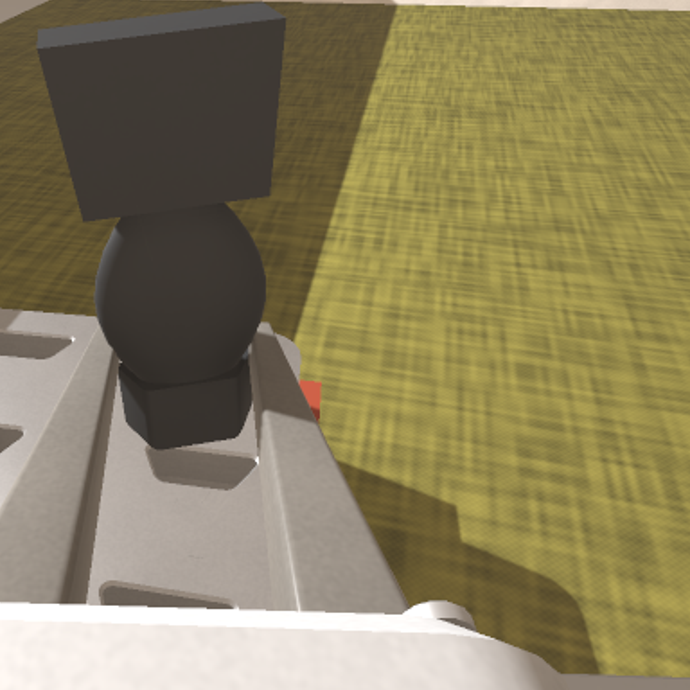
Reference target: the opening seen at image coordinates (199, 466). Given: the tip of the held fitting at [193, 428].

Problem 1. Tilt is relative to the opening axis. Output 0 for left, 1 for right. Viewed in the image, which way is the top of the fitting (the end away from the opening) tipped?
0

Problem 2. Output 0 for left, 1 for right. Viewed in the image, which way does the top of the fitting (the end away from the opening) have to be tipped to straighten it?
1

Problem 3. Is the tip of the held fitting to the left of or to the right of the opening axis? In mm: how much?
Left, 1.0 mm

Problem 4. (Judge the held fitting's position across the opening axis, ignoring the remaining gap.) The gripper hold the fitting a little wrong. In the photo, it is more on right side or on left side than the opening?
Left side

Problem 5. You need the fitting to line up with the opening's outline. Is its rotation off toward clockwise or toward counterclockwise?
It's off toward counterclockwise.

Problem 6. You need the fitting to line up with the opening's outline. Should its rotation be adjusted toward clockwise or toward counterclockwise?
It should be adjusted toward clockwise.

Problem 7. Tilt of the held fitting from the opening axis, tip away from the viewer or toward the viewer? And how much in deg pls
Toward, 1 degree

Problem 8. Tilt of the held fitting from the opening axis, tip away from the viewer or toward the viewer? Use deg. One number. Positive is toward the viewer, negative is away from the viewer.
+1

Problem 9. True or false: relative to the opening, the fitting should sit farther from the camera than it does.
True

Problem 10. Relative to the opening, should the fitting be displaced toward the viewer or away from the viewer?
Away from the viewer
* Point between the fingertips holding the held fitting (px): [184, 333]
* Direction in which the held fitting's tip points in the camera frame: [0.09, 0.82, 0.57]
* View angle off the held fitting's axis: 49 degrees
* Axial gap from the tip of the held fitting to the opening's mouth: 27.6 mm
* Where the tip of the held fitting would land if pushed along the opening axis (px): [195, 536]
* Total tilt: 3 degrees
